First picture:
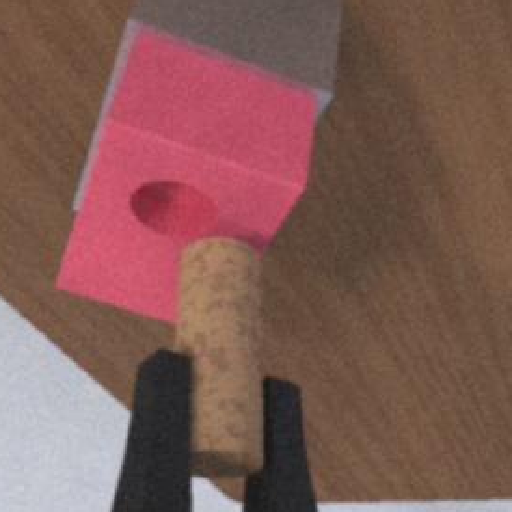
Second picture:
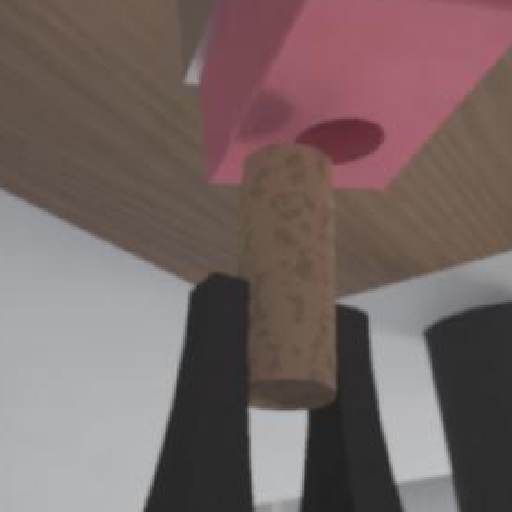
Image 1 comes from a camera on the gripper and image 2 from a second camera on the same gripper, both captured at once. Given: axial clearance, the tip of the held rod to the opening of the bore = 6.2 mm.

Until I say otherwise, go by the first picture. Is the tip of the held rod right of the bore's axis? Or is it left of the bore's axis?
Right

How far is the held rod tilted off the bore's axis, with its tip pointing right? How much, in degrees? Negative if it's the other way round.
-8

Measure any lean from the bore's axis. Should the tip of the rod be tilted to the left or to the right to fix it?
The tip should be tilted to the right.

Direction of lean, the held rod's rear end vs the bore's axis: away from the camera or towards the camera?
Away

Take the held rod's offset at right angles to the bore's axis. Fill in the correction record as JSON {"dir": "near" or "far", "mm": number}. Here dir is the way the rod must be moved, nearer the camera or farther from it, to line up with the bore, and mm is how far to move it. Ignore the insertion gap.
{"dir": "near", "mm": 3.1}
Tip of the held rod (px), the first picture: (220, 259)
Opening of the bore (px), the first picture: (174, 210)
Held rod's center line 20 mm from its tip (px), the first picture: (217, 363)
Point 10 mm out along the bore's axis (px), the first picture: (162, 254)
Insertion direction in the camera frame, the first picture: [0.14, -0.76, 0.64]
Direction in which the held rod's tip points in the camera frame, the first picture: [0.00, -0.81, 0.59]
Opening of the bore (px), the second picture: (338, 142)
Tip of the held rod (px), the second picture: (287, 168)
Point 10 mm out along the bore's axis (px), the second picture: (347, 195)
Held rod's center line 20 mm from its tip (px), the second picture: (285, 282)
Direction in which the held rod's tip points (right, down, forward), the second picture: [0.00, -0.81, 0.59]
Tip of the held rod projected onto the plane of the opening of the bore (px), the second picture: (283, 135)
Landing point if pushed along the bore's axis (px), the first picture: (225, 232)

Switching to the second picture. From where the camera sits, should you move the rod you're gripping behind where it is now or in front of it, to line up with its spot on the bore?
Behind

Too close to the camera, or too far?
Too close.
